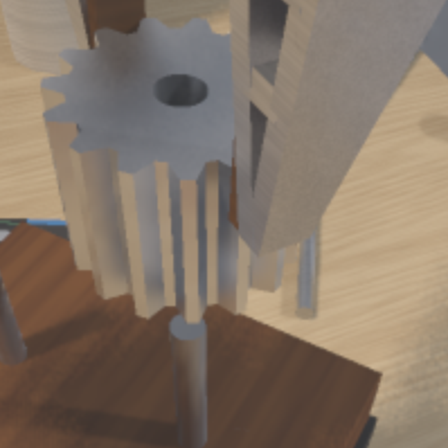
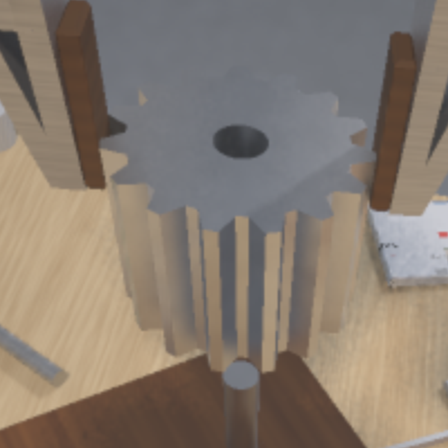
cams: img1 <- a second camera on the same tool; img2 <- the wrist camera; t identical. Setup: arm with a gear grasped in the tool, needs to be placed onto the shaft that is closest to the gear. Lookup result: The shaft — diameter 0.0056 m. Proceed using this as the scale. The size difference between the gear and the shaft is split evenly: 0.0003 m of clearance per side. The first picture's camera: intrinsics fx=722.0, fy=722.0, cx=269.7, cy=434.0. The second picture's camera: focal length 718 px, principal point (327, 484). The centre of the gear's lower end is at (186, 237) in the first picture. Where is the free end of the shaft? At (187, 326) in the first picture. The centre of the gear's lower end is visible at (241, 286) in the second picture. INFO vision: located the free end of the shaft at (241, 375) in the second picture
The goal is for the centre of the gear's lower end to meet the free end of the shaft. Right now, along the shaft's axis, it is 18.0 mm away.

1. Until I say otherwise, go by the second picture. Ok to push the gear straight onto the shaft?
Yes. It's lined up and straight, so push it straight on.
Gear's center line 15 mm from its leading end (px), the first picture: (182, 139)
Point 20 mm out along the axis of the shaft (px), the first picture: (183, 226)
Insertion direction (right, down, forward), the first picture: [-0.07, 0.54, 0.84]
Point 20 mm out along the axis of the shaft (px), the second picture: (240, 276)
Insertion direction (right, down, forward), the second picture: [-0.10, 0.52, 0.85]
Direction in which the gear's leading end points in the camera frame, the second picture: [-0.10, 0.52, 0.85]
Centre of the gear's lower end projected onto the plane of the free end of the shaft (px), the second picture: (241, 373)
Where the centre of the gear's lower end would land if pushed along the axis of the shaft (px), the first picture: (189, 326)
